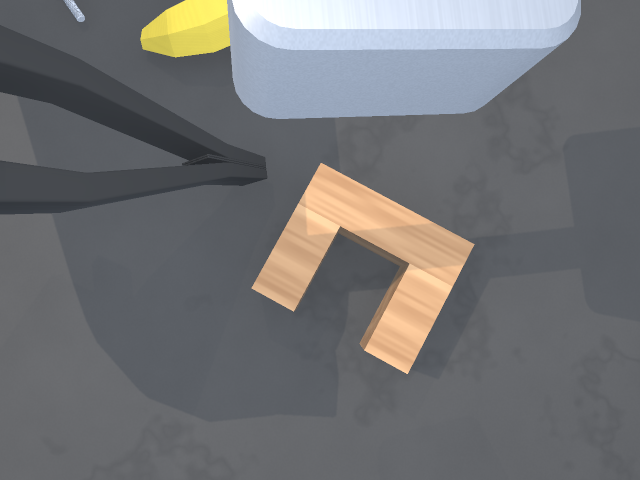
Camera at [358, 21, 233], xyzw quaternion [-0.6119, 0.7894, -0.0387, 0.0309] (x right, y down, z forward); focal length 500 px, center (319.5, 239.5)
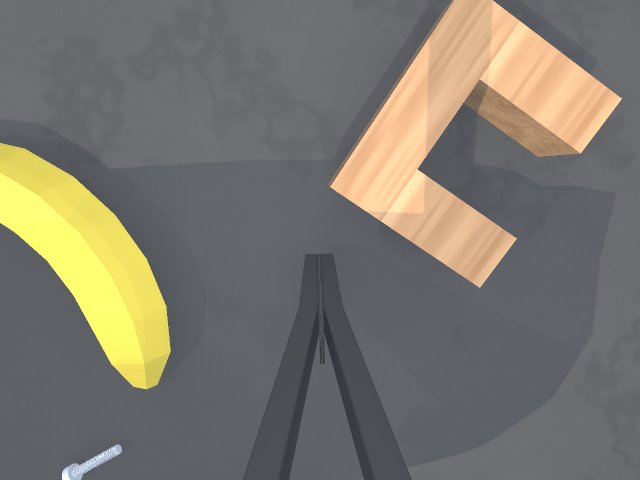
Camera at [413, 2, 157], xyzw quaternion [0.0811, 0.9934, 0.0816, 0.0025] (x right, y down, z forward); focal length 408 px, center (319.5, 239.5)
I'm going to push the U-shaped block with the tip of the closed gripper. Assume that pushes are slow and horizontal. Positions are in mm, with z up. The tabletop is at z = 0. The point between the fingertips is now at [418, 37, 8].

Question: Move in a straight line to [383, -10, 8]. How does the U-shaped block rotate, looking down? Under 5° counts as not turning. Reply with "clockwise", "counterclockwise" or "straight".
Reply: clockwise

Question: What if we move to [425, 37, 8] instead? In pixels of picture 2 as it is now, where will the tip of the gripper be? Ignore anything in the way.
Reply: [300, 271]
